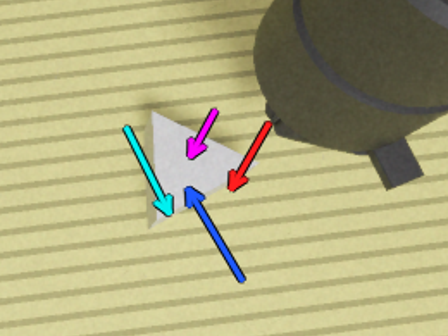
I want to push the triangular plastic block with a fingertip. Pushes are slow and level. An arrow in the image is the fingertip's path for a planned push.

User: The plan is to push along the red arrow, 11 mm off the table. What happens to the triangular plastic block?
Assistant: It slides, and turns clockwise by about 30° (seen from above).

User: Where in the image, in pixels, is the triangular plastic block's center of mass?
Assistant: [182, 172]

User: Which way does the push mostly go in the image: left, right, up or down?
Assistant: down

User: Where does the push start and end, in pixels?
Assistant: From [268, 124] to [231, 187]
